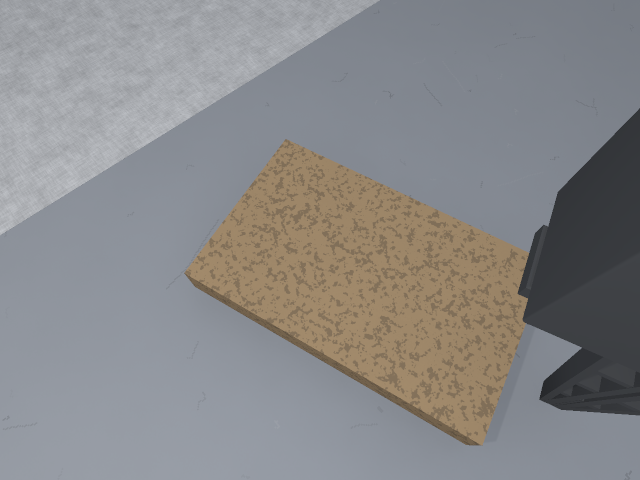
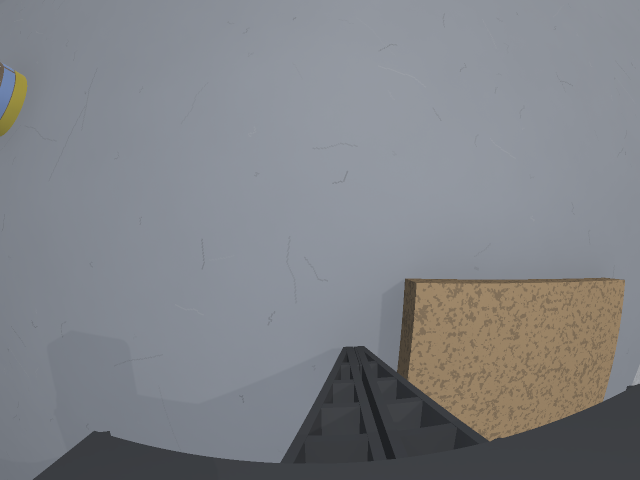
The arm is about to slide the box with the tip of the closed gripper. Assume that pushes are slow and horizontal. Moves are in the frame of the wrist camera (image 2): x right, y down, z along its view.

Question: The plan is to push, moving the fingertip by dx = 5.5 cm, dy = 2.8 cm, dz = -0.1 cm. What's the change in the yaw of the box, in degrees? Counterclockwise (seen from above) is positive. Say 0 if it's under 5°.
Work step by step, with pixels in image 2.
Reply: The push goes from [353, 355] to [452, 395].
In image 2, it goes mostly right.
The center of mass is at [526, 362].
The push's line passes below the center of mass.
Pushing right, below the center of mass, turns it counterclockwise.
Answer: 11
